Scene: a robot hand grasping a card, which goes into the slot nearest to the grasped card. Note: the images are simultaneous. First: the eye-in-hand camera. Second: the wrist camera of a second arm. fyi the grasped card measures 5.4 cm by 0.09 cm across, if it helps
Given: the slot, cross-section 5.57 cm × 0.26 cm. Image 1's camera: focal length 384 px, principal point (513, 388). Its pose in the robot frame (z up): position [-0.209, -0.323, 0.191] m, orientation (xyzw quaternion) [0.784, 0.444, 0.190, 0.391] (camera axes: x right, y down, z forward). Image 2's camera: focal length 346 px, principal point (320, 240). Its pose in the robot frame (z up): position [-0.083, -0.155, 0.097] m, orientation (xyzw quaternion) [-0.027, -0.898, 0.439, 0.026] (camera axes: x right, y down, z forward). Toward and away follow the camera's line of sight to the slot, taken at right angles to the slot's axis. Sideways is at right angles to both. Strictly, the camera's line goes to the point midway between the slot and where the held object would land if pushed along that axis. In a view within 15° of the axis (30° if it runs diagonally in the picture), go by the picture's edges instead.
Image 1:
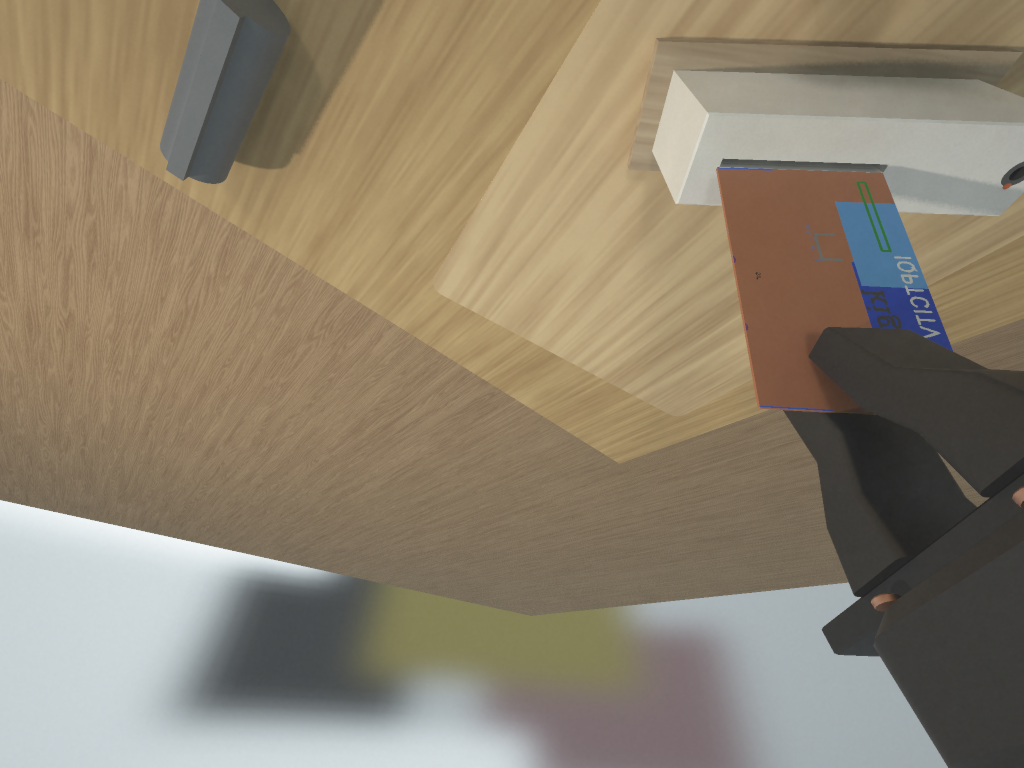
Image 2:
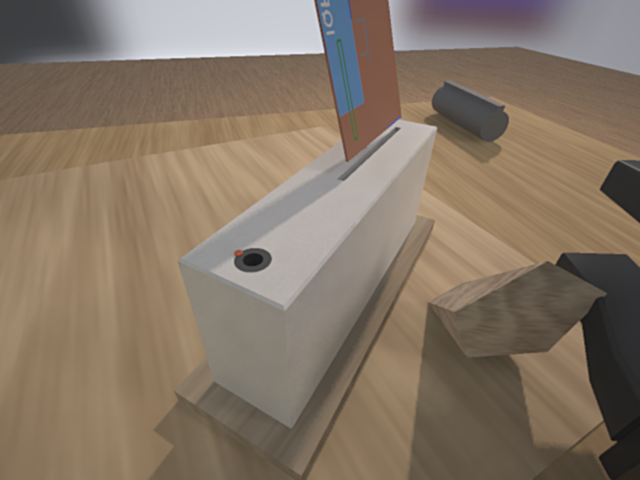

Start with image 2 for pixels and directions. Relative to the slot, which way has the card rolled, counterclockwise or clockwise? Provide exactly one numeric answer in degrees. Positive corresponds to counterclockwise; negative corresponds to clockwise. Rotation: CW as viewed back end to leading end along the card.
0.7
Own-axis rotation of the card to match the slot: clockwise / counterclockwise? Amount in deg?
Clockwise, 0.7 deg
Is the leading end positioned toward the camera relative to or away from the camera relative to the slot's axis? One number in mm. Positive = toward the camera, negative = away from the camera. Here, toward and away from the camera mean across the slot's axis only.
-3.0
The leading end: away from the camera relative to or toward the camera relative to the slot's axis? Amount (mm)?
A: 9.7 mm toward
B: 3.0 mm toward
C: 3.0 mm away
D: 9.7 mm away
C
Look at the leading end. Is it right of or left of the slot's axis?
Right
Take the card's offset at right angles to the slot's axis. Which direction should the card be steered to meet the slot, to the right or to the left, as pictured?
It should be steered to the left.
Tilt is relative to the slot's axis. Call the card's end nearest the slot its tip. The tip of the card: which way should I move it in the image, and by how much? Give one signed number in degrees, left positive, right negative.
15.7°
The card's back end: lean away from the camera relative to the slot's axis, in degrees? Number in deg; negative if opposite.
6.6
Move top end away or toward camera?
toward
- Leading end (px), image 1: (798, 170)
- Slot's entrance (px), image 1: (803, 165)
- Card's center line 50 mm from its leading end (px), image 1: (833, 295)
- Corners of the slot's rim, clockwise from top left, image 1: (722, 158), (888, 164), (883, 172), (719, 166)
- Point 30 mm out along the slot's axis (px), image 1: (846, 208)
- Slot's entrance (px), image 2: (373, 149)
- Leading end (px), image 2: (378, 136)
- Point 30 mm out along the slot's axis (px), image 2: (385, 60)
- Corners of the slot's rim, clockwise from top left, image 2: (336, 179), (395, 126), (401, 127), (344, 181)
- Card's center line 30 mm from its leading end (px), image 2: (364, 45)
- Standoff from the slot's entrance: 4.0 mm
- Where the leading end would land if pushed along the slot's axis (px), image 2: (376, 146)
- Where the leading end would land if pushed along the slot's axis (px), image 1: (793, 165)
